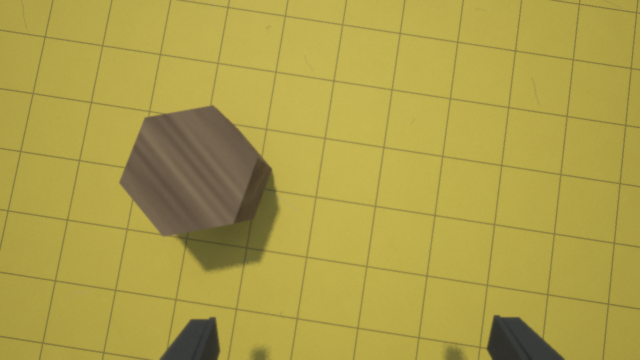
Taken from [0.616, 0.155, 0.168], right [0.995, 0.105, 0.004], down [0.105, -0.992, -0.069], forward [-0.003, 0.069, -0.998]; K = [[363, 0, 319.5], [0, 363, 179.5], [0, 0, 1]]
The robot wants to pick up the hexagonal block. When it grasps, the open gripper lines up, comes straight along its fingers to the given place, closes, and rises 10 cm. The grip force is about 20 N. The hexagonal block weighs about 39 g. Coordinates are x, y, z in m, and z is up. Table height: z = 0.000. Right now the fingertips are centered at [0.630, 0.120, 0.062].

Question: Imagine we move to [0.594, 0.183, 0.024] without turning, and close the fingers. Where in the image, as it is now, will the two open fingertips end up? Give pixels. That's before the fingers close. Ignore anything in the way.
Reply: [175, 132] and [367, 131]

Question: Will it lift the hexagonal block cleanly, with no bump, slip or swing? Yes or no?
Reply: No
